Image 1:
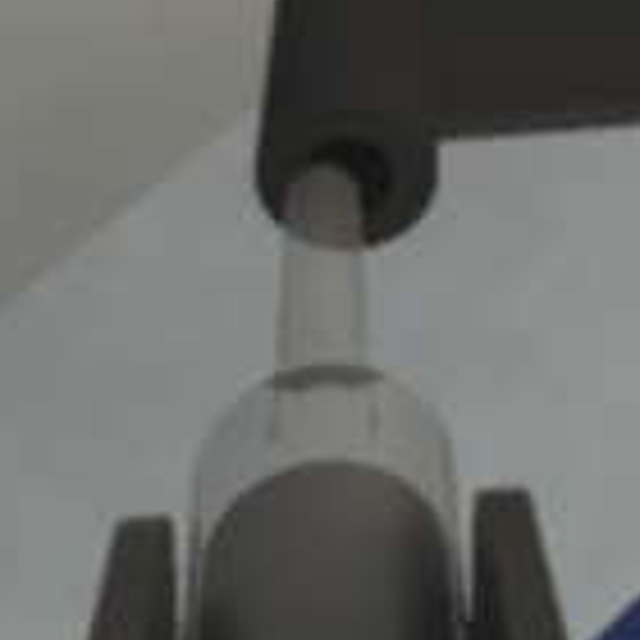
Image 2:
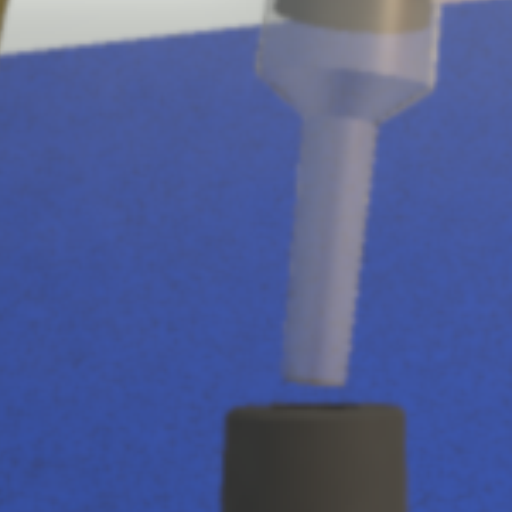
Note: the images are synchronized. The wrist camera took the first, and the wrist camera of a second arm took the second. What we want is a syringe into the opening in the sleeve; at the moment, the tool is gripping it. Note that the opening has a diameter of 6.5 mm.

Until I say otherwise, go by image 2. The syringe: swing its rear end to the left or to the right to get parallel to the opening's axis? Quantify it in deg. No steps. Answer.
Left, 5 deg
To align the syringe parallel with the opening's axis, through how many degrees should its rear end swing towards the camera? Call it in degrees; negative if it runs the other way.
-3
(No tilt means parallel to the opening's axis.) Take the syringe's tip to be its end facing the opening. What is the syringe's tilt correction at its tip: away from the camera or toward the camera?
The tip needs 3° toward the camera.
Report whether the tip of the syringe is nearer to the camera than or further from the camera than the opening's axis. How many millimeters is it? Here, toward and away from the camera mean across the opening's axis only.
Further, 2 mm
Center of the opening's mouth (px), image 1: [346, 177]
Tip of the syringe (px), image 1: [321, 196]
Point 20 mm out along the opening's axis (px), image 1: [330, 459]
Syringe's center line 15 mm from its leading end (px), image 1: [323, 383]
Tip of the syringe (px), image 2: [312, 381]
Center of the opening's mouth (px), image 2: [316, 406]
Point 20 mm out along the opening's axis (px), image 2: [322, 116]
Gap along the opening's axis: 2 mm
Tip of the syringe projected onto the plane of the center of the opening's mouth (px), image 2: [312, 405]
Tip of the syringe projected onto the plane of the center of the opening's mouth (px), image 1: [323, 178]
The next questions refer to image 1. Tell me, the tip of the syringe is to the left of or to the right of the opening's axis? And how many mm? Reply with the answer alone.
Left, 2 mm
